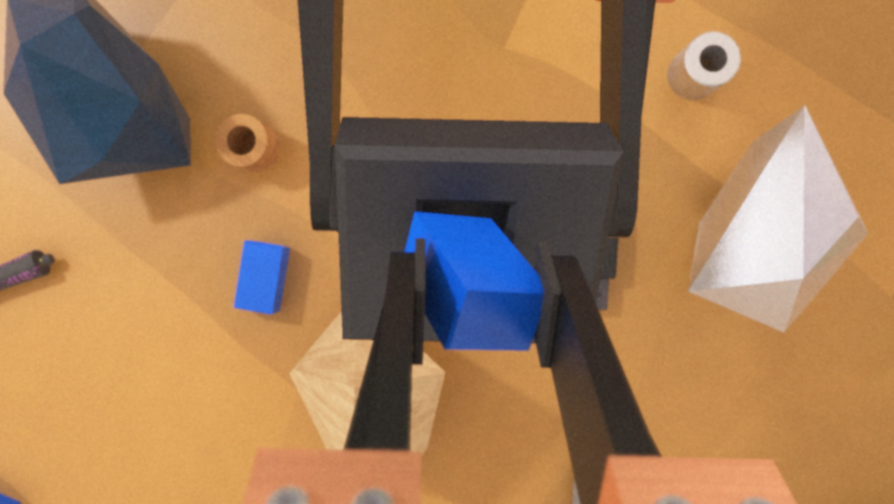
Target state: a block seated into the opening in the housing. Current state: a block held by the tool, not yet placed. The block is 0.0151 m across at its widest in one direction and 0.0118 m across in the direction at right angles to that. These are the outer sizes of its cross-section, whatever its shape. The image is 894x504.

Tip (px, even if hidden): [444, 242]
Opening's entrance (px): [464, 236]
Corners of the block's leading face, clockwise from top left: [415, 213], [486, 219], [471, 269], [402, 265]
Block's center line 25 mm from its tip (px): [495, 316]
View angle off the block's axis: 35°
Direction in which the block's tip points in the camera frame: [-0.29, -0.50, 0.82]
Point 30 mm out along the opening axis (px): [473, 332]
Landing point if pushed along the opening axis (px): [444, 235]
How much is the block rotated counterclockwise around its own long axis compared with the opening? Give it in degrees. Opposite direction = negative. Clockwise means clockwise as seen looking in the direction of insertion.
-13
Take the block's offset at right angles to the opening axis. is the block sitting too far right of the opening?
no
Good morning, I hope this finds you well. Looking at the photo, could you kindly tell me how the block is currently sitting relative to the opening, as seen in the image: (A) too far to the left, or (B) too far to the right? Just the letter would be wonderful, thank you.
A
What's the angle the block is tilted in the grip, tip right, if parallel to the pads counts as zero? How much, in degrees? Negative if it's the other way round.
-18
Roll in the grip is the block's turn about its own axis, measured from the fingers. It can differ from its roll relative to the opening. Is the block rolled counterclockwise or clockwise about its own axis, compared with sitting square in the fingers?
Clockwise
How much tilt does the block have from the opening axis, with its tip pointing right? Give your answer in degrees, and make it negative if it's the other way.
-17
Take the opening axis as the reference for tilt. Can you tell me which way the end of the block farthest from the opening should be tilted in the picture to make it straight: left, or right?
Left
